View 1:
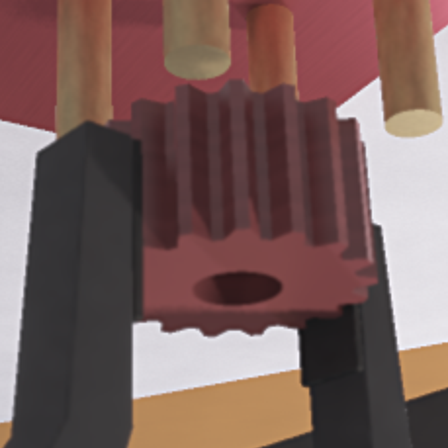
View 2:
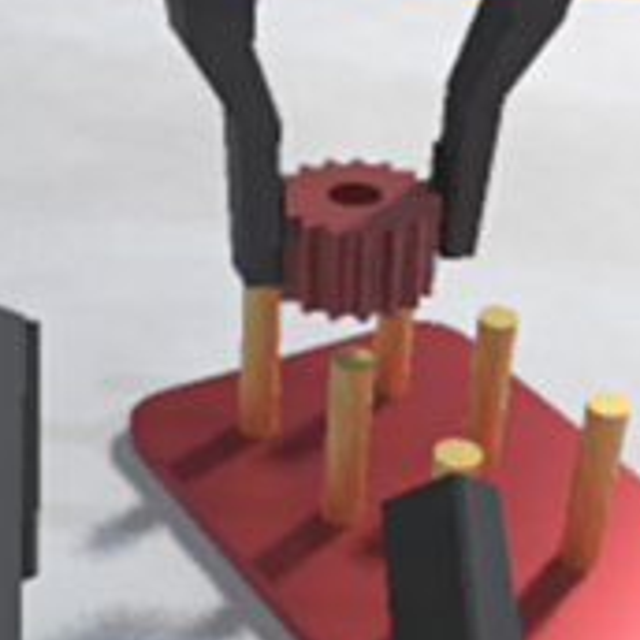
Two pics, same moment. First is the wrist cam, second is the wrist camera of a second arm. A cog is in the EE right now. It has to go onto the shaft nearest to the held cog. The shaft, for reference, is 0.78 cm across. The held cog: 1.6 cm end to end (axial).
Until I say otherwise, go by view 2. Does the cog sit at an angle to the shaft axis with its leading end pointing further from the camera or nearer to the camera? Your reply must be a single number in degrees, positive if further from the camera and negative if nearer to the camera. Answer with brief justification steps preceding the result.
Leading end at [351, 280]
10 mm back along its center line: [353, 229]
If it were straight, that would be at [355, 229]
The difference has a component of 0.5 px further from the camera
At about 2.75 px/mm, that's 0.5 / 2.75 = 0.2 mm
Its rear end leans asin(0.2 / 10) = 1° that way, so its leading end points nearer to the camera
So: -1
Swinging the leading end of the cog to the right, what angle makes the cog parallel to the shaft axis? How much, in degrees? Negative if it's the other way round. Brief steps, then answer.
Leading end at [351, 280]
10 mm back along its center line: [353, 229]
If it were straight, that would be at [355, 229]
The difference has a component of 1.9 px to the left
At about 5.78 px/mm, that's 1.9 / 5.78 = 0.3 mm
Its rear end leans asin(0.3 / 10) = 2° that way, so its leading end points to the right
So: -2
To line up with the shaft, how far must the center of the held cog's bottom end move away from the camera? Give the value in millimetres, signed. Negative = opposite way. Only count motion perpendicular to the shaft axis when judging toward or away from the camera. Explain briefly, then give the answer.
View 2: leading end at [351, 280], shaft at [353, 358]
View 1: leading end at [231, 152], shaft at [197, 62]
Let g be the gap along the axis, d the offset away from view 2's camera, and s the offset to the right in view 2
s ≈ -1.3 mm
In view 2 it looks 13.6 mm out along the axis: 0.84 g + 0.54 d = 13.6
In view 1 it looks 3.4 mm across the axis (right is positive): 0.9 d + 0.43 s = 3.4
Solving: g = 13.4 mm, d = 4.4 mm
So: -4.4
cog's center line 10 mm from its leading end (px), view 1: [234, 233]
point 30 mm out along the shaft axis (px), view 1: [205, 303]
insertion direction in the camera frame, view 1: [-0.06, -0.94, 0.35]
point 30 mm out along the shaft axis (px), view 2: [364, 207]
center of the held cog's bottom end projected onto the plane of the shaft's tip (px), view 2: [347, 344]
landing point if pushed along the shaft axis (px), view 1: [227, 48]
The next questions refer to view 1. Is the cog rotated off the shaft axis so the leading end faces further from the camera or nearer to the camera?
further
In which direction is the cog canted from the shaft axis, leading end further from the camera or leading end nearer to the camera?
further
